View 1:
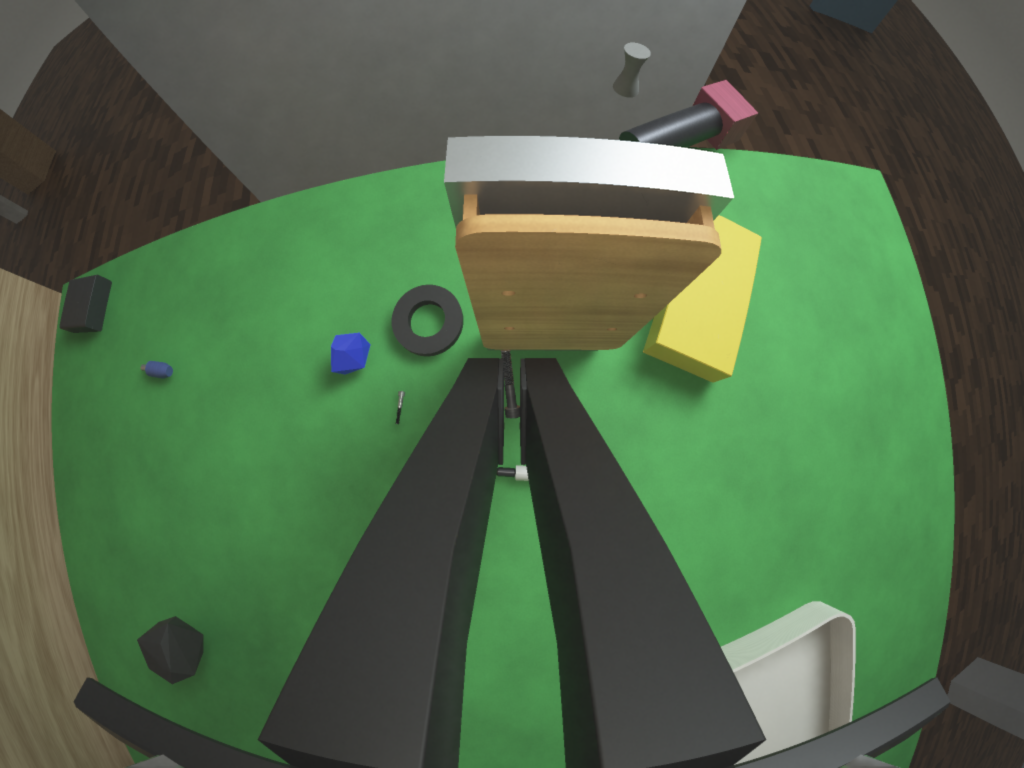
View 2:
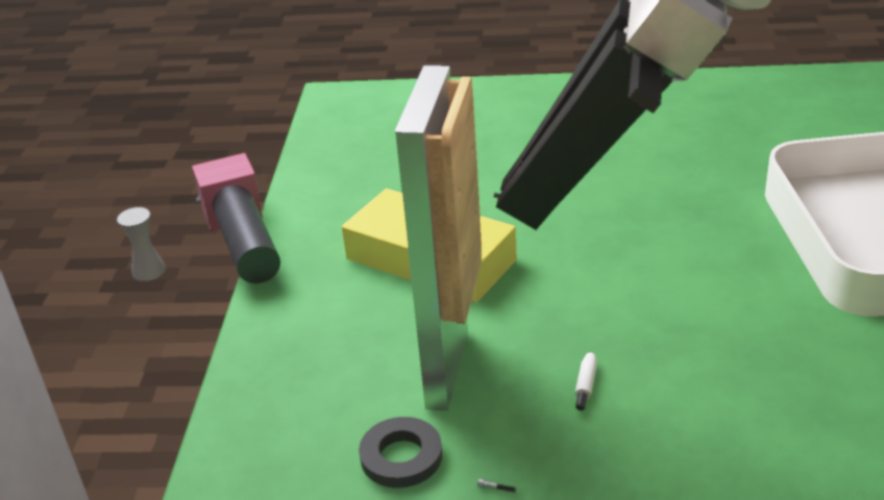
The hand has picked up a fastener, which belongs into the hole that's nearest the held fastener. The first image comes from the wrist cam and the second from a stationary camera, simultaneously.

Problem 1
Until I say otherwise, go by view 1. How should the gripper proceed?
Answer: Tilt the fastener's back end 7 degrees to the left and 20 degrees nearer to the camera, pivoting on its tip. Move the fastener 1 mm to the right. Then slide it straight in.
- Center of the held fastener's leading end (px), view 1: x=505, y=350
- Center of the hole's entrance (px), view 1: x=508, y=293
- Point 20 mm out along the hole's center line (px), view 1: x=508, y=359
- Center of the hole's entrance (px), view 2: x=459, y=192
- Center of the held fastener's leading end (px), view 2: x=493, y=194
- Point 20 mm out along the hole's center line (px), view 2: x=499, y=193
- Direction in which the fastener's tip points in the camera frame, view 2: [-0.96, -0.26, -0.11]
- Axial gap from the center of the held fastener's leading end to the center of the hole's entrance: 17 mm
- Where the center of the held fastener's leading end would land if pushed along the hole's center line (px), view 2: x=458, y=193
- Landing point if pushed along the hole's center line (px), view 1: x=505, y=293
